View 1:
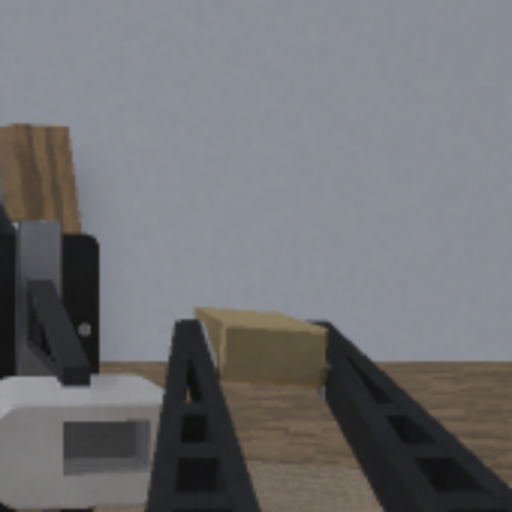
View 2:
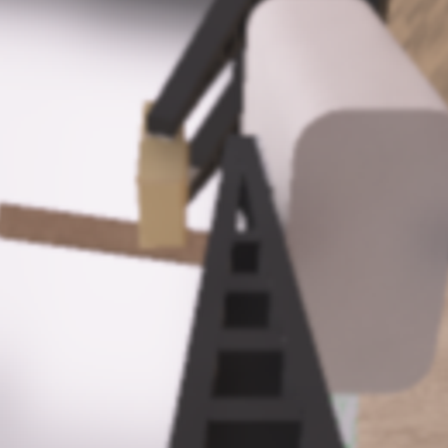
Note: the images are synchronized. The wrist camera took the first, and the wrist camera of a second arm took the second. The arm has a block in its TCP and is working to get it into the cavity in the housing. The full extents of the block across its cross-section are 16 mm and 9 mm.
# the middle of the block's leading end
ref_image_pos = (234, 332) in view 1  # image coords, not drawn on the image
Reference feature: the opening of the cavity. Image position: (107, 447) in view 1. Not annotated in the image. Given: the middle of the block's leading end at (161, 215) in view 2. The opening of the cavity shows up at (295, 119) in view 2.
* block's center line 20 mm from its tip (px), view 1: (257, 346)
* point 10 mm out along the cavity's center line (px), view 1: (115, 458)
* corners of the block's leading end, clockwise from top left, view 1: (197, 309), (275, 315), (271, 356), (193, 350)
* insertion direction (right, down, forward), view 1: [-0.13, 0.00, 0.99]
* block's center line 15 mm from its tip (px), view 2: (163, 171)
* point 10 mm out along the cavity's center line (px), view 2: (286, 96)
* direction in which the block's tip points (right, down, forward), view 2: [-0.06, 0.52, -0.85]
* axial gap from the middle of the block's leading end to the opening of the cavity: 7.0 mm
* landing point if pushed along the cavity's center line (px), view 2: (162, 235)
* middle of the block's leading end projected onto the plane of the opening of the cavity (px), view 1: (223, 331)
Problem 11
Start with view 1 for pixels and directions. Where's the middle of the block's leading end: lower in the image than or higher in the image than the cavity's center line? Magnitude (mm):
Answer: higher, 22.5 mm
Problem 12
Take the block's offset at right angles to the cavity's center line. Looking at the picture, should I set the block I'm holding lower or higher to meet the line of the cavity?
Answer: lower
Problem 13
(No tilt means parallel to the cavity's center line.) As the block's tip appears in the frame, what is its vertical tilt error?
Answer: Tip tilted up
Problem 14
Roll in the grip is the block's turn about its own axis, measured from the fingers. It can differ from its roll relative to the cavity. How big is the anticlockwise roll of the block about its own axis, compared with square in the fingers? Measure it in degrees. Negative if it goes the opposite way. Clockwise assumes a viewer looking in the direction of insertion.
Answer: -4
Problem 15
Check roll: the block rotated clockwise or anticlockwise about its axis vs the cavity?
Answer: clockwise
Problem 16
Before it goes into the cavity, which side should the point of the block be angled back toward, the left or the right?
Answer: It should be angled back toward the left.
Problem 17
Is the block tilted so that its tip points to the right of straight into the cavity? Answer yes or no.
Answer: yes
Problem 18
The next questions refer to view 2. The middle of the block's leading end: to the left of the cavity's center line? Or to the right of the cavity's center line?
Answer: left
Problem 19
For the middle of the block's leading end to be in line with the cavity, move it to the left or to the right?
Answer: right
